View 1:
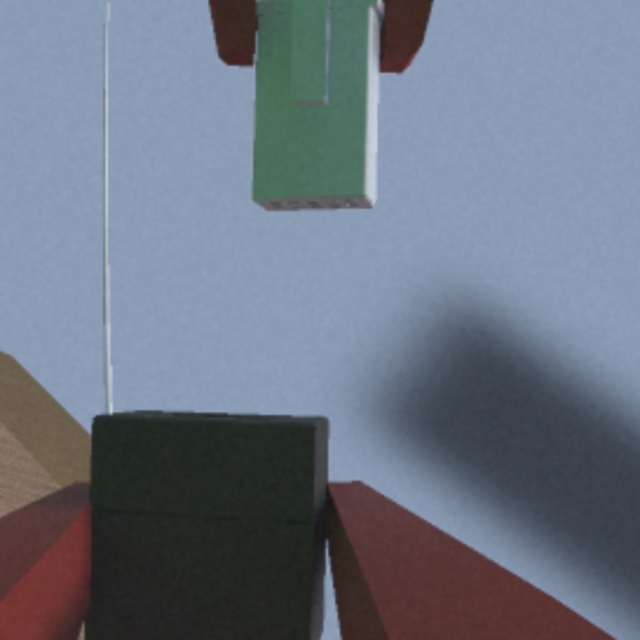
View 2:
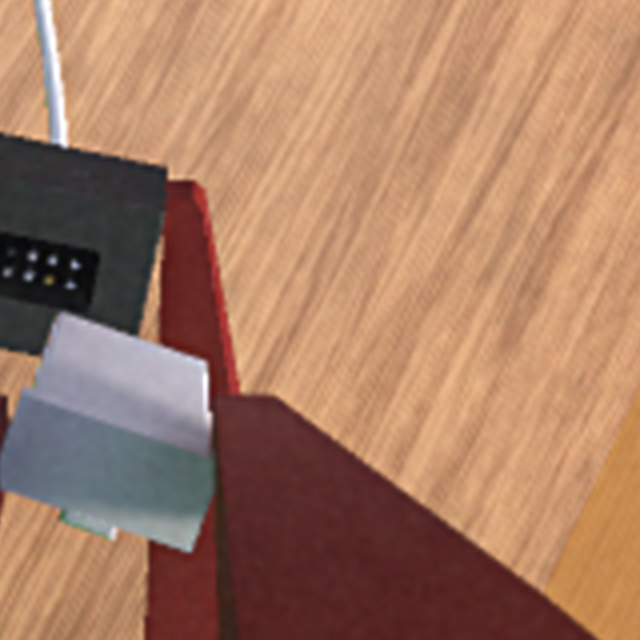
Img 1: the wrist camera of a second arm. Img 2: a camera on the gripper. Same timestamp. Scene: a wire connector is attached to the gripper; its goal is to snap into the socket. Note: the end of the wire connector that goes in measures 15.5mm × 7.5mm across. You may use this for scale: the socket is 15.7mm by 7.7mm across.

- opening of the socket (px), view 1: [218, 415]
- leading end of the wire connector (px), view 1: [314, 204]
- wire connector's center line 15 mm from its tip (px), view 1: [317, 93]
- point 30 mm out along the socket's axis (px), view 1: [225, 196]
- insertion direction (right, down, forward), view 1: [-0.03, 1.00, -0.04]
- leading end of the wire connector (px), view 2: [120, 371]
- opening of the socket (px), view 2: [29, 270]
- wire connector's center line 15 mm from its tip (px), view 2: [113, 423]
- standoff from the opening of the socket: 29 mm
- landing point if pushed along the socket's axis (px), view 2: [131, 296]
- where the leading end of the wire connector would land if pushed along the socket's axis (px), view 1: [308, 419]

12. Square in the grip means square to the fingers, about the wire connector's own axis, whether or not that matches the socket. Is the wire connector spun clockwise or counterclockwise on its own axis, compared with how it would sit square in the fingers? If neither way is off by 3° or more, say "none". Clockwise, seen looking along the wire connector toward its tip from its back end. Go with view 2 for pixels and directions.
clockwise

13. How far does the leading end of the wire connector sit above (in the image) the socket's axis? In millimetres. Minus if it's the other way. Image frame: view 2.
-3

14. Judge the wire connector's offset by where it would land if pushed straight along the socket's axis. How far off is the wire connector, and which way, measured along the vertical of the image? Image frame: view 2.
3 mm toward the bottom

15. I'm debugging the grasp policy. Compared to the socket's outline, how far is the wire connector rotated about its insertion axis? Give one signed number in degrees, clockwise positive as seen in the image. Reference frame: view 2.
8°

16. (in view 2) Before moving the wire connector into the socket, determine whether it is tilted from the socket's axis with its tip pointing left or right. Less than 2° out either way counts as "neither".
neither

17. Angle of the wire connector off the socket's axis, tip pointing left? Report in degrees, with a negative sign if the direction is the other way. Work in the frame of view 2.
0

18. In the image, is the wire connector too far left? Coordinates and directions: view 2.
No

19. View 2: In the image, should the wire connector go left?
Yes

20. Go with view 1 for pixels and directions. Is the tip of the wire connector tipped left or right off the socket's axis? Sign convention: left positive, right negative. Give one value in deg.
0
